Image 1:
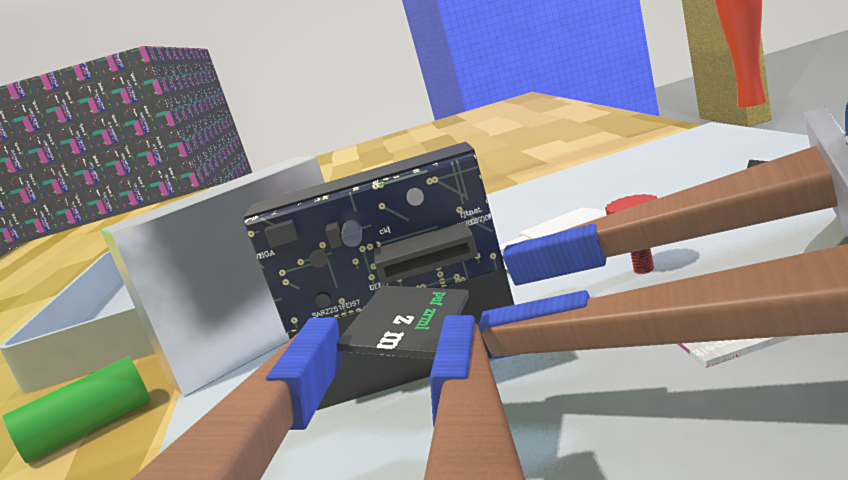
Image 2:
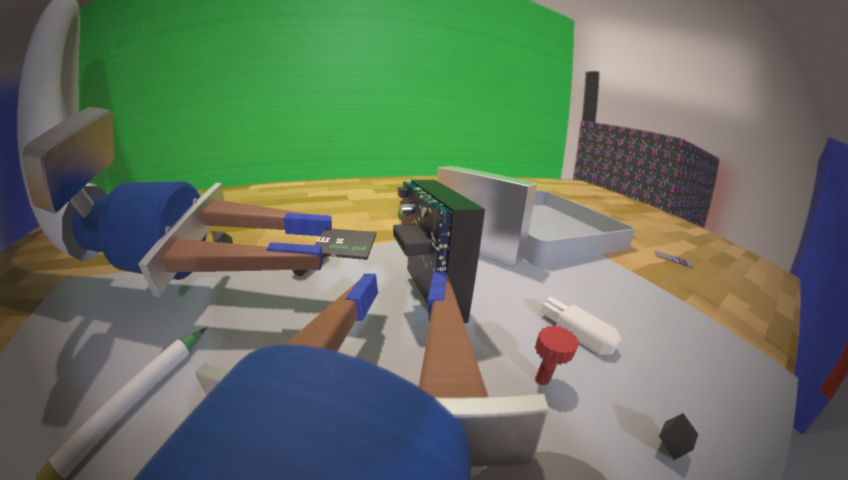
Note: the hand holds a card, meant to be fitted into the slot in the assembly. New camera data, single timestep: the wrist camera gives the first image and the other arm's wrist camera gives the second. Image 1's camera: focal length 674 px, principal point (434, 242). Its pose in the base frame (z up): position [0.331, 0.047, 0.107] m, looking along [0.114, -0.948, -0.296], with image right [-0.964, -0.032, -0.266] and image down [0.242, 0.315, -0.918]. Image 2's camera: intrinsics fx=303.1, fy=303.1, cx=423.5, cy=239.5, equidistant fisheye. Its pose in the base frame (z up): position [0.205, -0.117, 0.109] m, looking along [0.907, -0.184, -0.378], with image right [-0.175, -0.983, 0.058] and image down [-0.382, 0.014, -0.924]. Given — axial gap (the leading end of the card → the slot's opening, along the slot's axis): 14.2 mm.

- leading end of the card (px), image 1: (424, 290)
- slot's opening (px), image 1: (426, 259)
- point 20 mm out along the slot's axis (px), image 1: (434, 283)
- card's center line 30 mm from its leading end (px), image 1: (388, 347)
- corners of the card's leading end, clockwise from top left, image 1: (381, 285), (468, 289), (468, 296), (382, 292)
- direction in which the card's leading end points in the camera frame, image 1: [0.26, -0.36, 0.90]
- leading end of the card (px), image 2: (372, 245)
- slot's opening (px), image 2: (398, 239)
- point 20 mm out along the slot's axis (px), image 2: (362, 242)
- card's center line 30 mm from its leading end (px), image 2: (321, 240)
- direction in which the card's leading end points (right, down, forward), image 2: [1.00, 0.08, -0.03]
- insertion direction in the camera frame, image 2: [0.95, -0.07, 0.31]
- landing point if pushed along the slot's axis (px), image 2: (397, 243)
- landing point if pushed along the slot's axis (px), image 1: (420, 273)
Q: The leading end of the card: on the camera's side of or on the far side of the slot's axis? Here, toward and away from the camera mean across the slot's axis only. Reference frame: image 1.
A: far side
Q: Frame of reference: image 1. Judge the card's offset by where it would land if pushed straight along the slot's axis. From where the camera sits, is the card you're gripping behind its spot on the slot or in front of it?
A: Behind
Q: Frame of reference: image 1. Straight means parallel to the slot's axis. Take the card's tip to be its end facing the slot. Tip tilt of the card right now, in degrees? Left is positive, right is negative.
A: -22°
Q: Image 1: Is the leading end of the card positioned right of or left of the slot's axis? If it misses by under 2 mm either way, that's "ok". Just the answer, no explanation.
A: left
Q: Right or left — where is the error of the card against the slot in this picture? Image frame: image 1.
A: Left
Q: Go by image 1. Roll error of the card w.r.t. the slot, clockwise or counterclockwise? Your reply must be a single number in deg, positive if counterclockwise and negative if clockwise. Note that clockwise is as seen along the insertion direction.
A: -12
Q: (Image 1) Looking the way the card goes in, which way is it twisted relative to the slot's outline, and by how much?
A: Clockwise, 12°
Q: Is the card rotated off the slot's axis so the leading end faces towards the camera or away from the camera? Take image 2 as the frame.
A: towards
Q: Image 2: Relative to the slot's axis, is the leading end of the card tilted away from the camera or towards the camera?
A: towards
